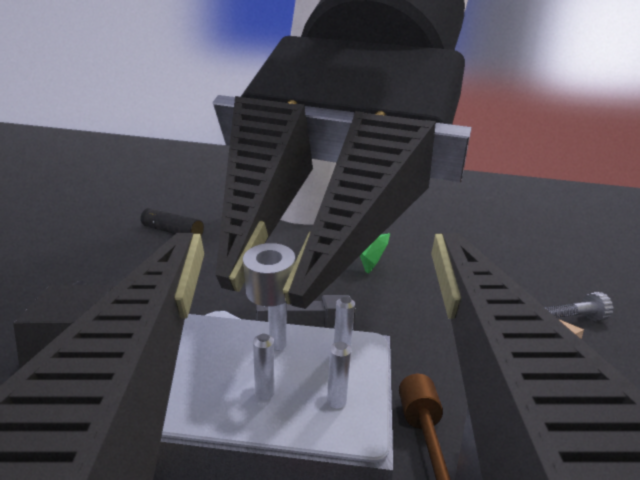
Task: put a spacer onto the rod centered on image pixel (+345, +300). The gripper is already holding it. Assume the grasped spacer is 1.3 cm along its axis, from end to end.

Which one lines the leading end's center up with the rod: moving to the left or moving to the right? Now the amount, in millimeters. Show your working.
Leading end at (270, 291), rod at (345, 300)
Gap along the axis ≈ 25.8 mm
Pushed straight on, it lands at (271, 353)
Its miss has a component of 71.7 px to the left
Scale that way ≈ 2.71 px/mm
Offset = 71.7 / 2.71 = 26.5 mm
So: right, 26.5 mm

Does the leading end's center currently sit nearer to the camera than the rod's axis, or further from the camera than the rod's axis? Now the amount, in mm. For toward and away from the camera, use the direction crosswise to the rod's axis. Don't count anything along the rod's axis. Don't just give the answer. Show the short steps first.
Leading end at (270, 291), rod at (345, 300)
Gap along the axis ≈ 25.8 mm
Pushed straight on, it lands at (271, 353)
Its miss has a component of 56.2 px nearer to the camera
Scale that way ≈ 1.71 px/mm
Offset = 56.2 / 1.71 = 32.9 mm
So: nearer, 32.9 mm

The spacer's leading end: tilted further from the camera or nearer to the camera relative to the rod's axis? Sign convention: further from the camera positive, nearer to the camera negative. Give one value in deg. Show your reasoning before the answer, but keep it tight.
If it were straight, the spacer would be seen about 55° from end-on
It's seen about 51° from end-on
Its back end leans 55 - 51 = 4° nearer to the camera, so its leading end points further from the camera
So: +4

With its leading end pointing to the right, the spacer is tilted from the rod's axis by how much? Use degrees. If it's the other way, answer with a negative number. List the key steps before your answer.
Leading end at (270, 291)
10 mm back along its center line: (269, 265)
If it were straight, that would be at (270, 263)
The difference has a component of 0.9 px to the left
At about 3.29 px/mm, that's 0.9 / 3.29 = 0.3 mm
Its back end leans asin(0.3 / 10) = 2° that way, so its leading end points to the right
So: +2
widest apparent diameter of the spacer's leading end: 49 px
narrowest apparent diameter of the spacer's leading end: 31 px
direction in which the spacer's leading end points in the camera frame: [-0.01, 0.84, 0.55]
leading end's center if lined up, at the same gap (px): (350, 243)
